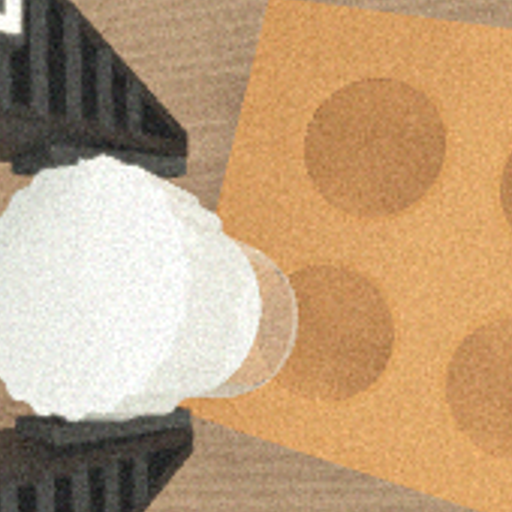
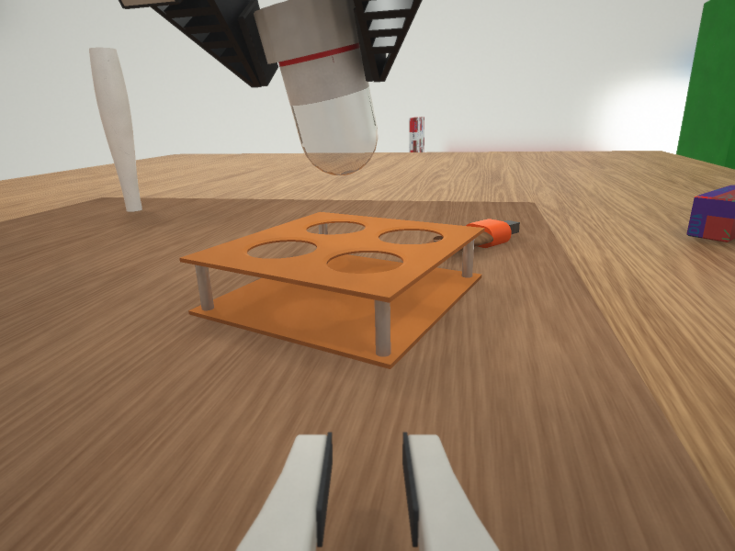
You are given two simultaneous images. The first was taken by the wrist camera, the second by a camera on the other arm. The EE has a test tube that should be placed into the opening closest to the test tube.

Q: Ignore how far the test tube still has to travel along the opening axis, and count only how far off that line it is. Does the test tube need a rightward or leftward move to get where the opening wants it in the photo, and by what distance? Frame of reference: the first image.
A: Rightward, 7.5 mm
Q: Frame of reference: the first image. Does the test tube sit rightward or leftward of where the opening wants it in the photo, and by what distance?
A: Leftward, 7.5 mm
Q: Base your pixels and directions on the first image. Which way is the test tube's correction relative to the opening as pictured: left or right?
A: Right
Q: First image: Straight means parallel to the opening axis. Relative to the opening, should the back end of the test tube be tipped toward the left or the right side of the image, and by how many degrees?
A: Toward the right side, 10 degrees
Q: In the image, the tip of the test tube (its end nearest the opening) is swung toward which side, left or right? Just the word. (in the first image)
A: right
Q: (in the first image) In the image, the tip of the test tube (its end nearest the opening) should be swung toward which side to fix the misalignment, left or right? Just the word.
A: left
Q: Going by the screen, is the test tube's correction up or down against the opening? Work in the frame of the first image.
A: The correction is down on the screen.
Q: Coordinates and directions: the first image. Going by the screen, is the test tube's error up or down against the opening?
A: The error is up on the screen.
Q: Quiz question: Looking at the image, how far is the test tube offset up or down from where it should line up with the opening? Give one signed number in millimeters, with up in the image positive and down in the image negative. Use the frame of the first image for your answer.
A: +2.9 mm
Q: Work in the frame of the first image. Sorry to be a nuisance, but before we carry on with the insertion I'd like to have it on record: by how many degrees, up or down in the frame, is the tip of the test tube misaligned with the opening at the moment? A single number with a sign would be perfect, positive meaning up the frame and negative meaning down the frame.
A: -8°
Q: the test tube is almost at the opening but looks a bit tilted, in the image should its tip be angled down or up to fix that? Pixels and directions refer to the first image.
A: its tip should be angled up.
